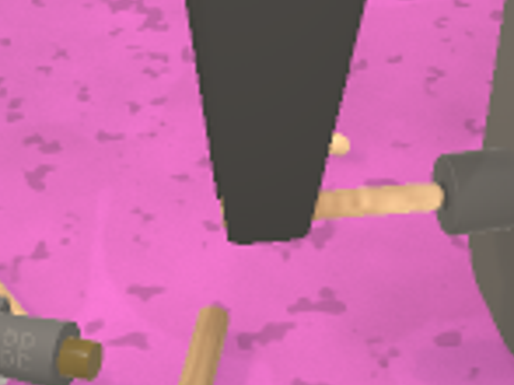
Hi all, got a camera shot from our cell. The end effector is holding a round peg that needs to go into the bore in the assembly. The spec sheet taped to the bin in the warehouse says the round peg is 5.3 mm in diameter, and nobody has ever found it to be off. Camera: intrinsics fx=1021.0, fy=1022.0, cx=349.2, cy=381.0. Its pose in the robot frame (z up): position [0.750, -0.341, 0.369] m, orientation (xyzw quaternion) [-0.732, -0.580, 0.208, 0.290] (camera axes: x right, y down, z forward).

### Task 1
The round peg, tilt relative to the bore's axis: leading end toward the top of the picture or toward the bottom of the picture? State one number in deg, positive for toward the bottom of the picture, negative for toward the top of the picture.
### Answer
3.1

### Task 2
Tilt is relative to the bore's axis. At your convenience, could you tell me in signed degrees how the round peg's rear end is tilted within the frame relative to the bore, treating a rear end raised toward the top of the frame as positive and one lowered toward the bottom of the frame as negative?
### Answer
+3.1°

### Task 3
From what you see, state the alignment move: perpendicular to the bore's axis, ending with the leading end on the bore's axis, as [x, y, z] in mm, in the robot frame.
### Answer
[0.0, 0.0, 0.0]

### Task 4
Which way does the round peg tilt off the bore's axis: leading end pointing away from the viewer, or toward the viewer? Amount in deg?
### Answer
3.6 deg toward

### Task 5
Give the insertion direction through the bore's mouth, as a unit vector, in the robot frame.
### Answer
[0.00, 1.00, 0.00]

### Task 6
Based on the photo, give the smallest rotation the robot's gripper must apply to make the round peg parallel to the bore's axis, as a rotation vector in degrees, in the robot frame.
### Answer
[0, 0, 5]

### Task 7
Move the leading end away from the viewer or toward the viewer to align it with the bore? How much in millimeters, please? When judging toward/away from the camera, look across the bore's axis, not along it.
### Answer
Can't tell exactly from this view: somewhere between 6.0 mm toward and 4.0 mm away. I'd look again from closer, or from another side.

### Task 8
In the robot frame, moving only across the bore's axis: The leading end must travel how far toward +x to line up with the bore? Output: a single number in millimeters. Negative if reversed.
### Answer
0.0
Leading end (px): (443, 195)
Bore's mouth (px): (444, 195)
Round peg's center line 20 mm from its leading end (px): (341, 203)
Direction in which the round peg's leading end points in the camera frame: [0.99, -0.10, 0.13]

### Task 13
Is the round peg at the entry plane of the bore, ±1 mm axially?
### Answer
Yes
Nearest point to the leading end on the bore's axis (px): (443, 196)
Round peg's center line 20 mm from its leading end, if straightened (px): (342, 209)
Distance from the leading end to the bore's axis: 0.0 mm
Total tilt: 4.7 deg
